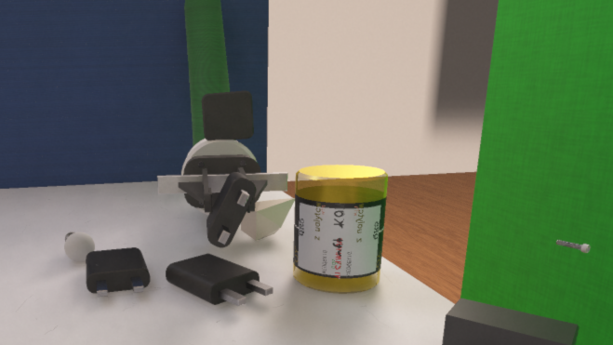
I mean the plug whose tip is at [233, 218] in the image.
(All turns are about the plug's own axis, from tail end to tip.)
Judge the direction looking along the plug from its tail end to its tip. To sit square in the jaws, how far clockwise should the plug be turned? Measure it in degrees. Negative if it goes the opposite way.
27

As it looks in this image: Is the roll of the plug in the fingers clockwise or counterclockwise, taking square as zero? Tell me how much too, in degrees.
27 degrees clockwise

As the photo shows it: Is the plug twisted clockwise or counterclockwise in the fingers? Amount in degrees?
27 degrees clockwise

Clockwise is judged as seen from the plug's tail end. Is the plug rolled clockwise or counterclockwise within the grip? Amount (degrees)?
27 degrees counterclockwise
